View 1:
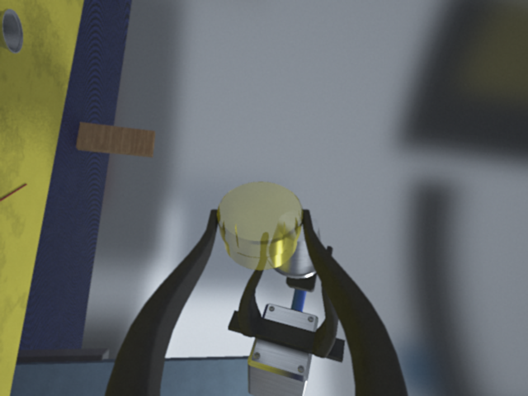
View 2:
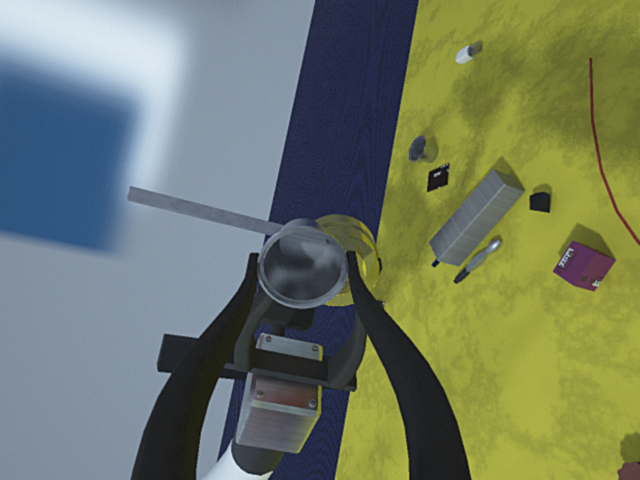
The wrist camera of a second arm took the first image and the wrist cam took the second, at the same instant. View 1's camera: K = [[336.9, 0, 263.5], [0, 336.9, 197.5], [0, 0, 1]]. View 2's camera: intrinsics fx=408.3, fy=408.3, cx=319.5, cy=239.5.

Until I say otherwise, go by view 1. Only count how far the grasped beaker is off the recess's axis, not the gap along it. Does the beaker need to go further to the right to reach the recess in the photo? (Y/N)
N
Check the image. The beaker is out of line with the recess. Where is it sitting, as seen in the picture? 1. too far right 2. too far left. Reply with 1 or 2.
1
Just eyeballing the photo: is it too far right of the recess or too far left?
It's too far right.
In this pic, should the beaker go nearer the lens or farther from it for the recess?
Nearer
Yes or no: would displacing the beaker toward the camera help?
Yes
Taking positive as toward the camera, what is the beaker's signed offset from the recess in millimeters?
-13.2 mm
